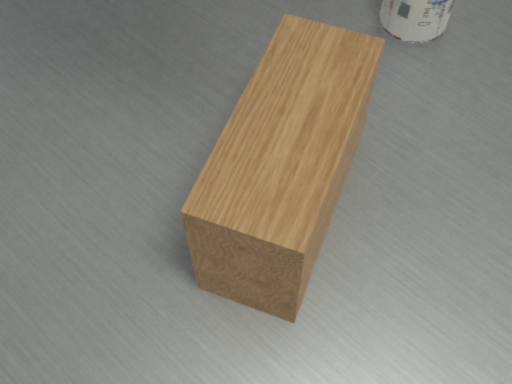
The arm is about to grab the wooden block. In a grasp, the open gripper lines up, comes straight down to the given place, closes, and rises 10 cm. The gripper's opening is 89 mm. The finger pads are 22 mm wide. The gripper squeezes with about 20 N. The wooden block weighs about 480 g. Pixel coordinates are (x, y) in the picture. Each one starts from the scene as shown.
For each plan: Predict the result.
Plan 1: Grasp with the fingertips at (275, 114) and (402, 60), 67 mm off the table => A finger hits the wooden block on the way in.
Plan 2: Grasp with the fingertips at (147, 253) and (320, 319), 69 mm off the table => The fingers miss it, and close on air.
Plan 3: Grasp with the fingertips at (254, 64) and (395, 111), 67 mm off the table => It's held firmly, and lifts cleanly.
